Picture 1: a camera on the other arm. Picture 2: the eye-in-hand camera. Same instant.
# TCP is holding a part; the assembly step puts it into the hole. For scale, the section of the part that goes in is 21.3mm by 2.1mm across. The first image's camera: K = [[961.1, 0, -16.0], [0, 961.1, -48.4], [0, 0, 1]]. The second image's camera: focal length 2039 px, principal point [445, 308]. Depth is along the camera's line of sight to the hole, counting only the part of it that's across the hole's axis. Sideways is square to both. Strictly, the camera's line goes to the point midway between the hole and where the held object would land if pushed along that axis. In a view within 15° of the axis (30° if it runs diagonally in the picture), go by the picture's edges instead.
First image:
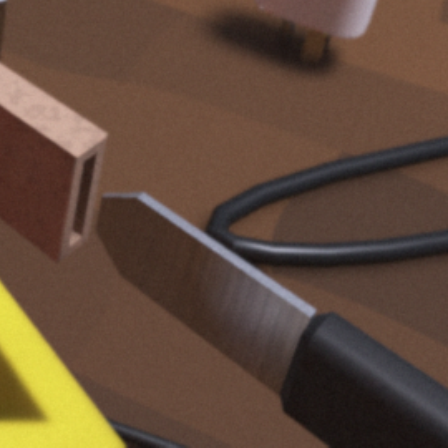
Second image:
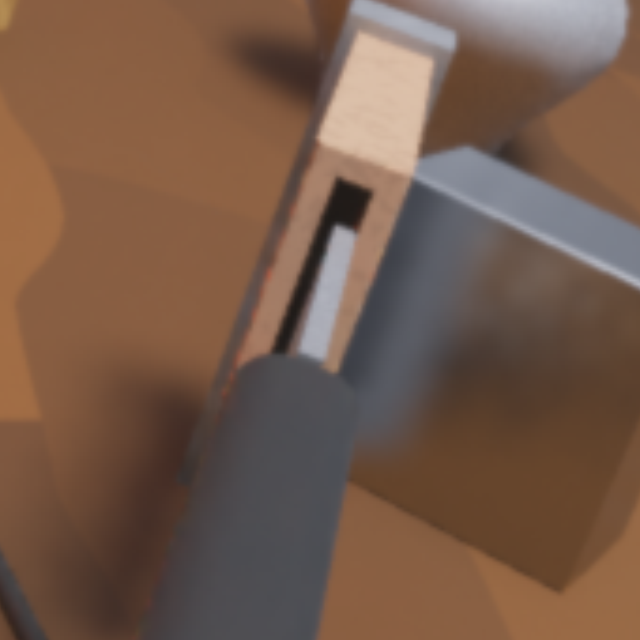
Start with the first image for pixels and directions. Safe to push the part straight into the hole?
Yes. It's lined up and straight, so slide it straight in.
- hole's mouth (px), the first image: [82, 200]
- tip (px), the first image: [100, 212]
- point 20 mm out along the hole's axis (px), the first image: [163, 258]
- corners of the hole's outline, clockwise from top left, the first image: [83, 161], [97, 152], [81, 236], [69, 246]
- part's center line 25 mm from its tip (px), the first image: [204, 287]
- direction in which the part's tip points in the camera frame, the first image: [-0.71, -0.40, 0.58]
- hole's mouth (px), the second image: [315, 288]
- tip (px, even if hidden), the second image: [315, 305]
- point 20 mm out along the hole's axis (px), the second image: [296, 352]
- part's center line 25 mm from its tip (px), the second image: [290, 391]
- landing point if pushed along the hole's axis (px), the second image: [318, 292]
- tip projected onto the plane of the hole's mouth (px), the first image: [83, 200]
